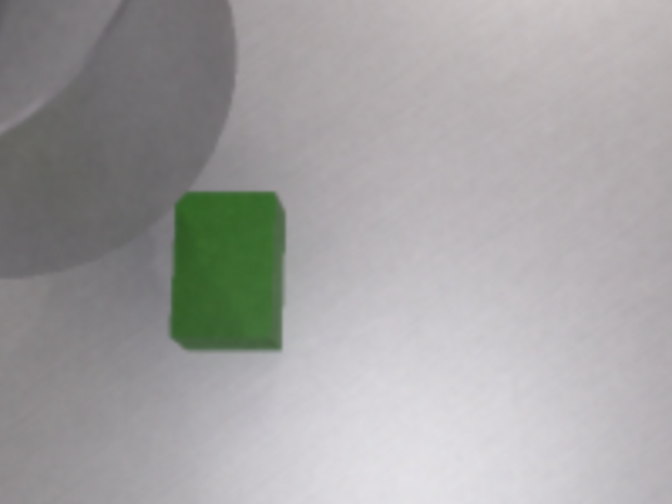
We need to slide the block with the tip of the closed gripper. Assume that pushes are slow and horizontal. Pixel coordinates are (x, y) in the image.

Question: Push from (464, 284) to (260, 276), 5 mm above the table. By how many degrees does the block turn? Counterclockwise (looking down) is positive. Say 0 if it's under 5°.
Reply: 0
